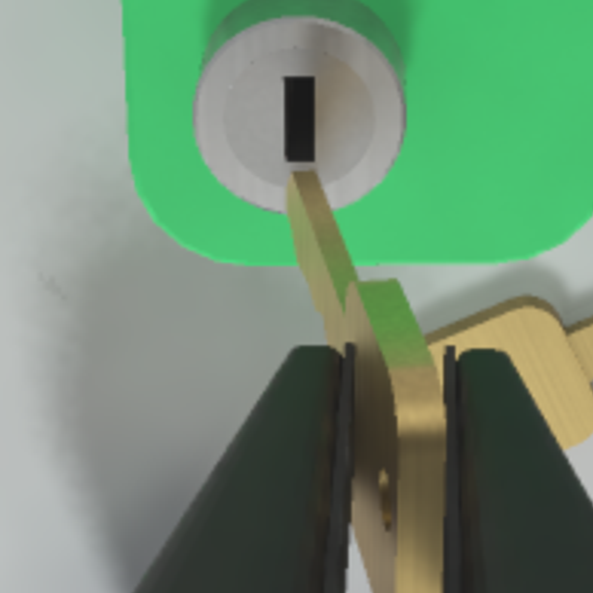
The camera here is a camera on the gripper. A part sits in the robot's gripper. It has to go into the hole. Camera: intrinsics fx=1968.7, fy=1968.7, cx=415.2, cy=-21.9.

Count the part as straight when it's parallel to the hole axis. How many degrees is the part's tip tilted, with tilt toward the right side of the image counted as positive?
-11°
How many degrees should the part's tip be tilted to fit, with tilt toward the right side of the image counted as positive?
11°
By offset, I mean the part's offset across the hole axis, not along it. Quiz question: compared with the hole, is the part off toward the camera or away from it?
Away from it
